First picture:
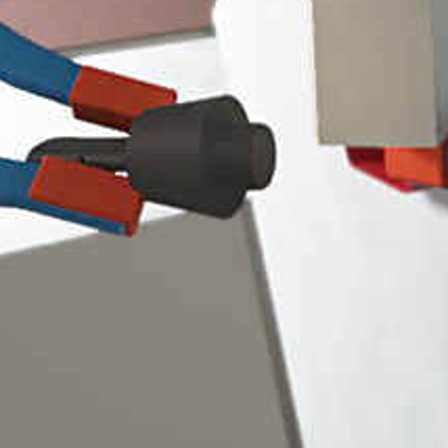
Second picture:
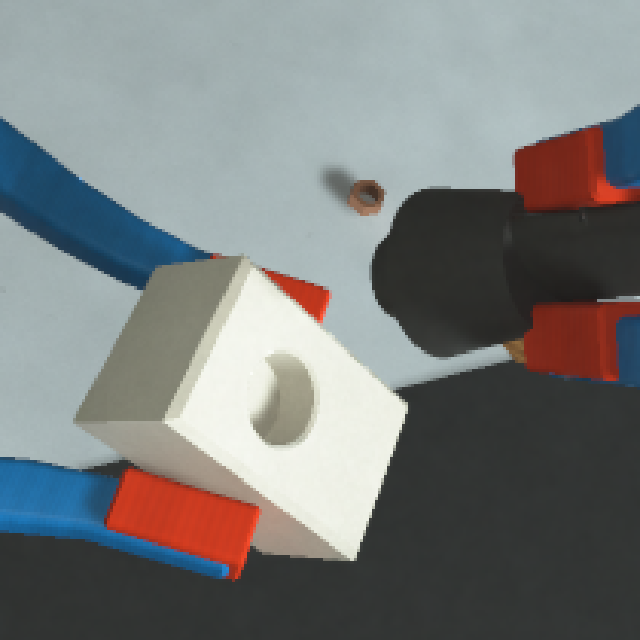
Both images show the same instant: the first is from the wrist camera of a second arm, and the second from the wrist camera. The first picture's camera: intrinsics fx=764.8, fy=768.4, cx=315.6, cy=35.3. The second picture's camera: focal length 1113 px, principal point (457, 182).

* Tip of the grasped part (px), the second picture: (398, 276)

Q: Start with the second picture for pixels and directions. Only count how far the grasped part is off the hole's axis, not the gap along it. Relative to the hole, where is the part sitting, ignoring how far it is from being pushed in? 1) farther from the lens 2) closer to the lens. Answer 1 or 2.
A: 1

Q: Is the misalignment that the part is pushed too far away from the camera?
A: Yes
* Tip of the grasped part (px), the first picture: (264, 156)
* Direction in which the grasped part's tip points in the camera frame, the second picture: [-0.80, 0.13, 0.59]
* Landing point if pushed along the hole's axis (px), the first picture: (338, 158)
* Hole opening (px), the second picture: (284, 398)
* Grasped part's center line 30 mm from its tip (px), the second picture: (625, 252)

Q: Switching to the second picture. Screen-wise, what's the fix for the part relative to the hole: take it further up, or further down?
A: Take it further down on the screen.
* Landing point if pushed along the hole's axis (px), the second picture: (324, 284)
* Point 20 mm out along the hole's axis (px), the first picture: (217, 58)
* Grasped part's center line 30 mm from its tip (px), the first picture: (100, 153)
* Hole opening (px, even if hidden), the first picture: (337, 55)
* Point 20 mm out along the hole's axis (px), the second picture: (417, 394)
